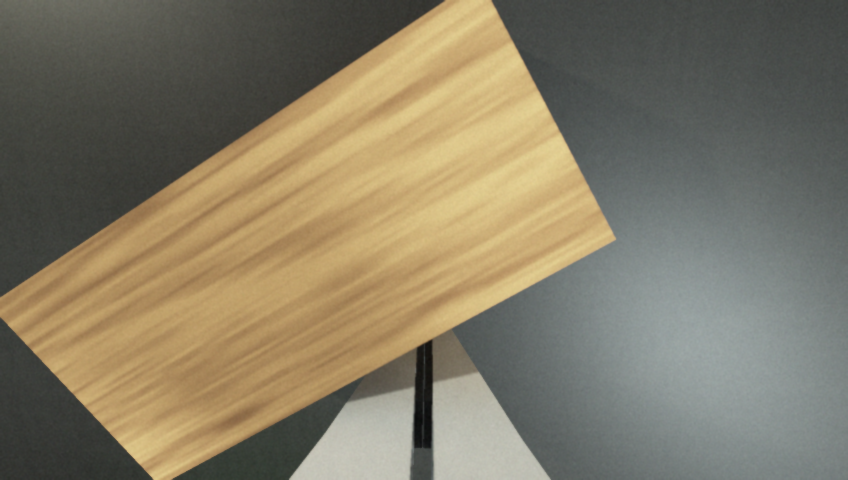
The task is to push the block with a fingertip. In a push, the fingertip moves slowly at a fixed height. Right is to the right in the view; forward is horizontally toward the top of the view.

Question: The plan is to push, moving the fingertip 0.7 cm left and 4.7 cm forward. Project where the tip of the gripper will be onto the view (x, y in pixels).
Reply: [399, 193]

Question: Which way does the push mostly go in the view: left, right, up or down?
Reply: up

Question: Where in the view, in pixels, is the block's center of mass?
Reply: [325, 227]

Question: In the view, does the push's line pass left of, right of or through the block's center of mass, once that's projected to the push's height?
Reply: Right of it

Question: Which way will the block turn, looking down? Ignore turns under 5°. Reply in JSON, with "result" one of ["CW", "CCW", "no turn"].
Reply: {"result": "CCW"}

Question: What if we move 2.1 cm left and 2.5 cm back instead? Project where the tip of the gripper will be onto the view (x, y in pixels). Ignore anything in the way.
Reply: [359, 417]

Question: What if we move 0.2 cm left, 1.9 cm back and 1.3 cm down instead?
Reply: [420, 377]

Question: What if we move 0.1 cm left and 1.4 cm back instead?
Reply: [421, 386]

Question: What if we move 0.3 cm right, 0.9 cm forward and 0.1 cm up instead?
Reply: [435, 322]
